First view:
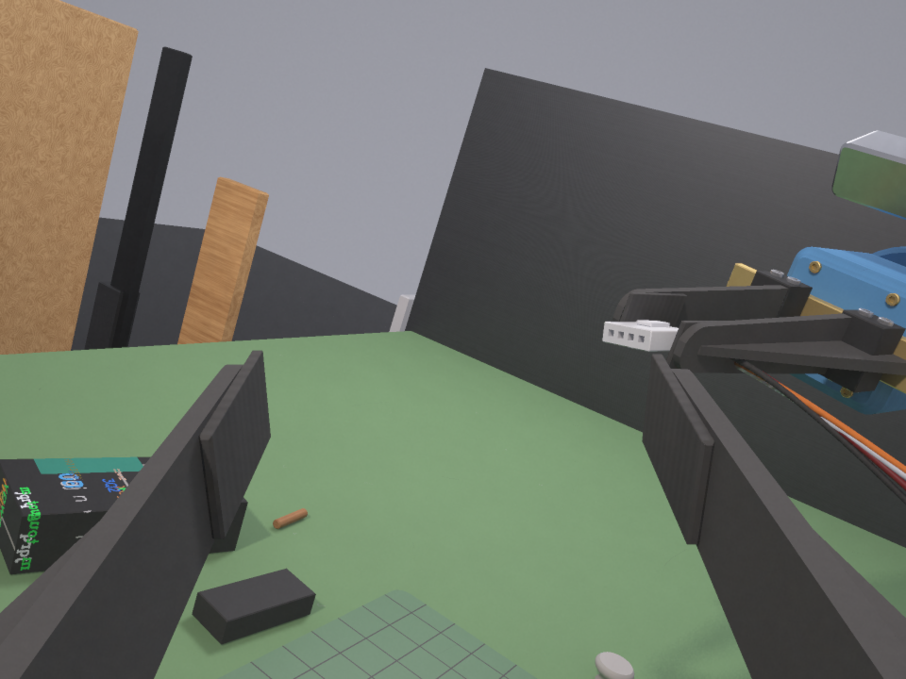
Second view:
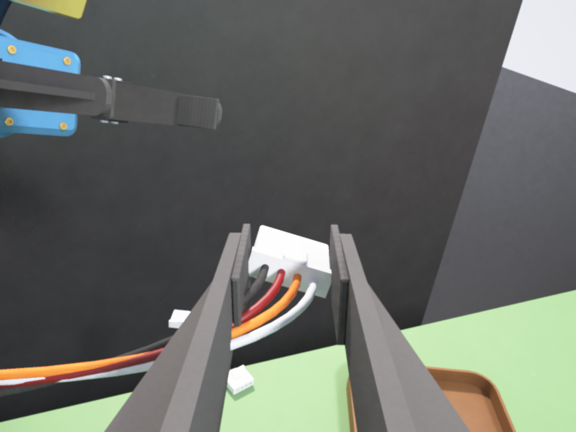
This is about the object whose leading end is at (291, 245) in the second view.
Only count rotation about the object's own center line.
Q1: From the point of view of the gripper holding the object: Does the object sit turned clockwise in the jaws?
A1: yes
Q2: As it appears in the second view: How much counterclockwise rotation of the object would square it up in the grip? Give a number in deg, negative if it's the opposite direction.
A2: 17
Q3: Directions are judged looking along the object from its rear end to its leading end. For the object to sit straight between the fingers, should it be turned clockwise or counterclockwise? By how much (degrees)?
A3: counterclockwise, 17 degrees
